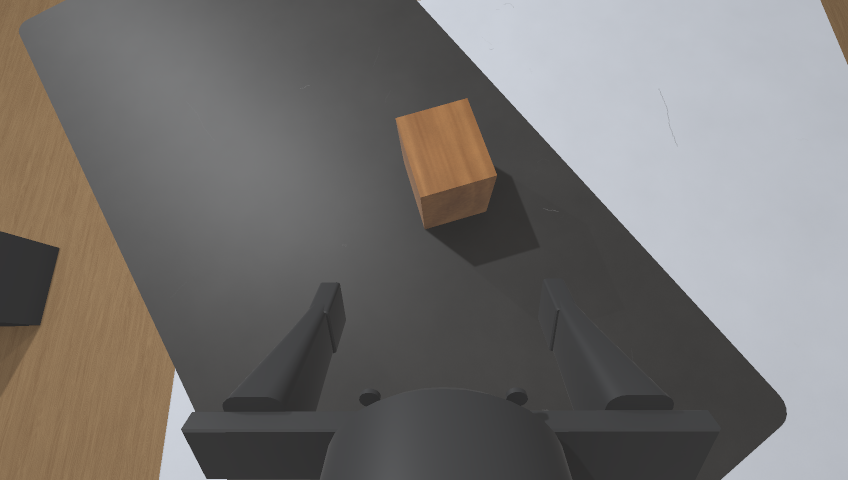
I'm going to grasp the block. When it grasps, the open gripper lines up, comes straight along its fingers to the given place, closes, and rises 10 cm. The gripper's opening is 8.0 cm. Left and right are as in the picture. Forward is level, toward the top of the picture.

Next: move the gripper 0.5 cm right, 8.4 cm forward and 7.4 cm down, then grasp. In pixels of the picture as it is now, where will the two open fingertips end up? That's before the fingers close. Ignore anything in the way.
(386, 188) and (508, 185)

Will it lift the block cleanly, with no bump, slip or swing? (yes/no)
yes
